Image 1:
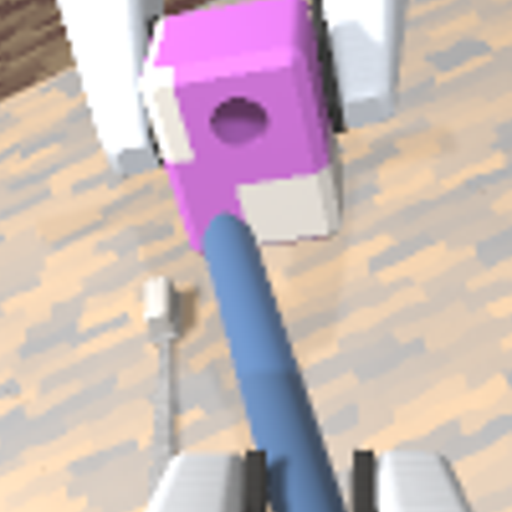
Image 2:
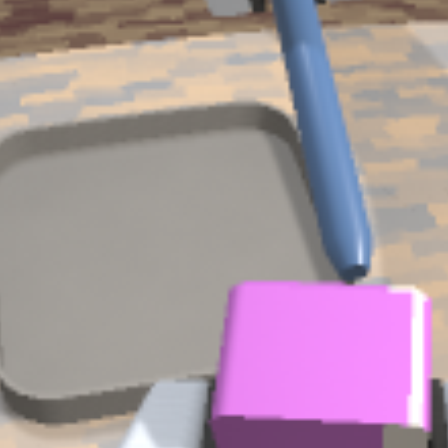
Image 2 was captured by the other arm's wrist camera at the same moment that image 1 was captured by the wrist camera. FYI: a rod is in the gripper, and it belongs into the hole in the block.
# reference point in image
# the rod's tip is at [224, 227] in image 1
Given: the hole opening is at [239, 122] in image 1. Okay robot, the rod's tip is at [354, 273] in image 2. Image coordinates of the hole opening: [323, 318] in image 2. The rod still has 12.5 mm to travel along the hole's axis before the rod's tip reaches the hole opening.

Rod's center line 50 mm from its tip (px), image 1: [294, 461]
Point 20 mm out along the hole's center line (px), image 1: [228, 207]
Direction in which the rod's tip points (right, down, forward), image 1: [-0.19, -0.59, 0.79]
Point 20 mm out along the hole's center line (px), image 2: [333, 189]
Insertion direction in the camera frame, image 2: [-0.07, 0.87, -0.49]
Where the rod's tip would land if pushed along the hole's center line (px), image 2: [349, 353]
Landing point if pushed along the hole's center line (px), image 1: [231, 174]
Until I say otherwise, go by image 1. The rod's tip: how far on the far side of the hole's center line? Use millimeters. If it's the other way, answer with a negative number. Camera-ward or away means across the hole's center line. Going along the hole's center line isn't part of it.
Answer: 8.7
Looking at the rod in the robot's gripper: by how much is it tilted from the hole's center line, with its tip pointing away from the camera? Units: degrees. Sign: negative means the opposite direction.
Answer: 10.1
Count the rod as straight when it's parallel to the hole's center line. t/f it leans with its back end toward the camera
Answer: true
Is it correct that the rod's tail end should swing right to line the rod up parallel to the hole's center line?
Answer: No
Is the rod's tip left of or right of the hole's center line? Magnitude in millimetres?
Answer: Left, 0.3 mm
